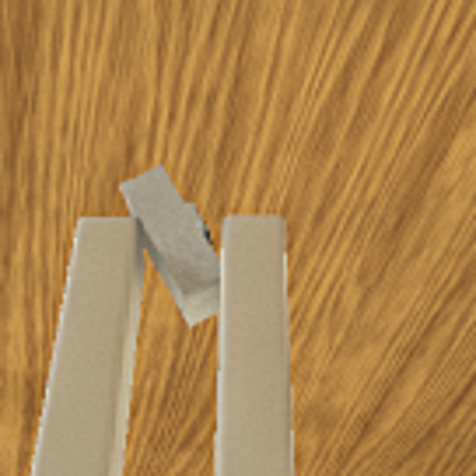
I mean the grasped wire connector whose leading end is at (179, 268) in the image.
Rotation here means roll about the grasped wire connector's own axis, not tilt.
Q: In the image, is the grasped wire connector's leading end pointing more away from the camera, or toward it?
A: away

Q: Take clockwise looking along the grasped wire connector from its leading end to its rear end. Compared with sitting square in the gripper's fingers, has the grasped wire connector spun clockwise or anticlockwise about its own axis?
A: clockwise

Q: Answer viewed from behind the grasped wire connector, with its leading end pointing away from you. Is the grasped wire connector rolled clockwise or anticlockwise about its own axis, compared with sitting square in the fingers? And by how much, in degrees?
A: anticlockwise, 29°

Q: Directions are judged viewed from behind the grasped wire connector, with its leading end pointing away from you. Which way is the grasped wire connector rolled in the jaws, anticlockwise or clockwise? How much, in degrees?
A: anticlockwise, 29°

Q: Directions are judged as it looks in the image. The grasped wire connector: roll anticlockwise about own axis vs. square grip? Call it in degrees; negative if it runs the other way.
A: 29
